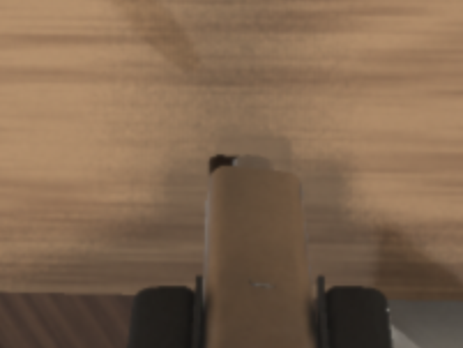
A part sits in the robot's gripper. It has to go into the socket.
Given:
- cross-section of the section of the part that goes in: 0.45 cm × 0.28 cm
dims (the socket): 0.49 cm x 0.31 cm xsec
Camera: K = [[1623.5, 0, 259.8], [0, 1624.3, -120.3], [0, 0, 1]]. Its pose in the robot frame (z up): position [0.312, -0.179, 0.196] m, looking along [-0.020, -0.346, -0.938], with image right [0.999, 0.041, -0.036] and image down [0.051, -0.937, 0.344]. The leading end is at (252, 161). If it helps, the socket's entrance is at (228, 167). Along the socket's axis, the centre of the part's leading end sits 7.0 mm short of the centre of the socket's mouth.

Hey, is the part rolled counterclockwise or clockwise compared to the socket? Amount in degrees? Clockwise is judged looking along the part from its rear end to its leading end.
7° clockwise

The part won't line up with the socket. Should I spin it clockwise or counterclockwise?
Spin it 7° counterclockwise.

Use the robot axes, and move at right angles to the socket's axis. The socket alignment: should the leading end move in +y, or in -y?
-y

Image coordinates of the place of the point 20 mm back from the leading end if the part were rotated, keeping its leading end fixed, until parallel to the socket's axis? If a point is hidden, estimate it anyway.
(244, 259)

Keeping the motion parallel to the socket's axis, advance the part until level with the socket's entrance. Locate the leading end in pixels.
(255, 131)

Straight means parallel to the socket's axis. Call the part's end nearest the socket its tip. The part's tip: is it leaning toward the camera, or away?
away

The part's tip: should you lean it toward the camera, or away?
toward

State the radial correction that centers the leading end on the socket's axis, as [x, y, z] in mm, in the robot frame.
[-3.0, -5.1, 0.0]

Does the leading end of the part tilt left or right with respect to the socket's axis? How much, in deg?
2° left

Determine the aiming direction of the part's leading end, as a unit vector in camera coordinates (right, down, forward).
[-0.02, -0.22, 0.98]

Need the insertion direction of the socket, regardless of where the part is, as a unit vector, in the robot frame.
[0.00, 0.00, -1.00]

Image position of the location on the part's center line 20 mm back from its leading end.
(255, 236)

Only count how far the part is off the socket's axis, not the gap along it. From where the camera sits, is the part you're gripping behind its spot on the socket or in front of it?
In front

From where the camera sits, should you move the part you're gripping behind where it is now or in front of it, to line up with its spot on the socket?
Behind

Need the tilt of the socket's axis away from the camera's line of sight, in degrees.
30

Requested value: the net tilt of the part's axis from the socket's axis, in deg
8
